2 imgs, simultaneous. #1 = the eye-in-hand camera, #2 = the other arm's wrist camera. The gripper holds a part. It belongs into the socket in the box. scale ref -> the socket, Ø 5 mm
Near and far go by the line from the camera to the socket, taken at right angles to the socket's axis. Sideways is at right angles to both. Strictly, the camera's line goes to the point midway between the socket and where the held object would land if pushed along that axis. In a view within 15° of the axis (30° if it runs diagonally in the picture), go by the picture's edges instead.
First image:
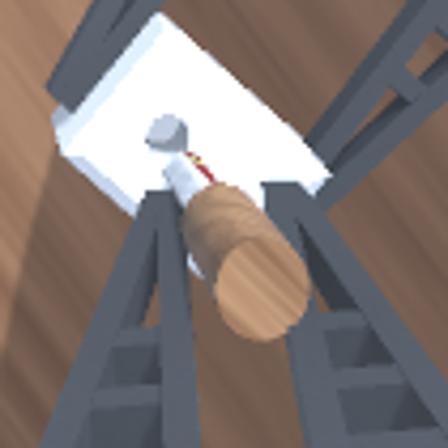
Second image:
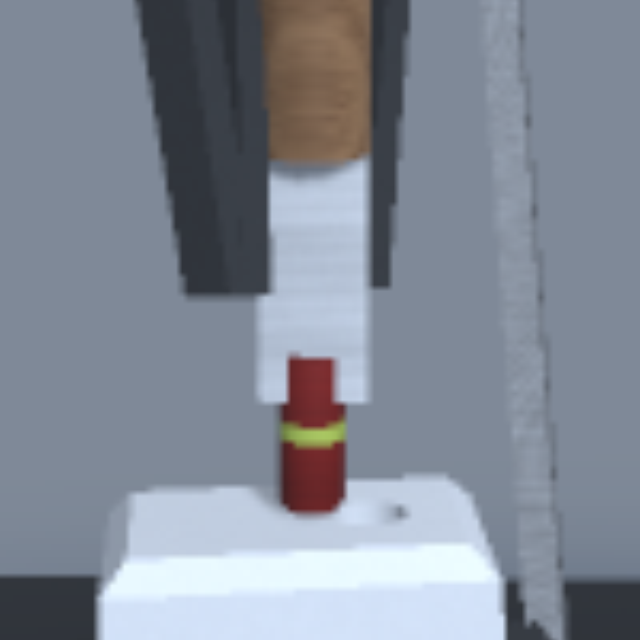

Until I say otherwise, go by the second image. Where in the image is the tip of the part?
[311, 505]

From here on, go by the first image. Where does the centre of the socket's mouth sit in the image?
[167, 137]

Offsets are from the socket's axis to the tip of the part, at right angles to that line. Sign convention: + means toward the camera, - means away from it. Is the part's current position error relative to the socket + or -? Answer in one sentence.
The error is -.

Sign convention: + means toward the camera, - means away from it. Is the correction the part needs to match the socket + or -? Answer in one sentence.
The correction is +.

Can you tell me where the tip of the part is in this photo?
[185, 170]

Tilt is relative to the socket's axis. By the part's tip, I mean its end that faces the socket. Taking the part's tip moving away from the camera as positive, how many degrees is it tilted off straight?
4°

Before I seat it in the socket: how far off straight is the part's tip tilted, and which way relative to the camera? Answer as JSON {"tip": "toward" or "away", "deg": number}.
{"tip": "away", "deg": 4}

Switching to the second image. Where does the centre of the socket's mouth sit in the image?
[369, 513]

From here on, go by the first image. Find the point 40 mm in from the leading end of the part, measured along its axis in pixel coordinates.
[254, 275]

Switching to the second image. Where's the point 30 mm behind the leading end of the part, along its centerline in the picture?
[312, 53]

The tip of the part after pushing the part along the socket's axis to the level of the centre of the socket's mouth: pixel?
[311, 510]

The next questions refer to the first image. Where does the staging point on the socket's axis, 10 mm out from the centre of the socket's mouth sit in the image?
[182, 164]

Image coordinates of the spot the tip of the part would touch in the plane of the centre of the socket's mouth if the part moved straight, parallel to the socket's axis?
[184, 169]

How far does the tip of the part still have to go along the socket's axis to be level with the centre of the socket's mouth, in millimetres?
0.3 mm

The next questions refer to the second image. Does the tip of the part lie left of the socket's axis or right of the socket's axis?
Left

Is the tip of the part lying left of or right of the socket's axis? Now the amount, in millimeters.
Left, 3.8 mm
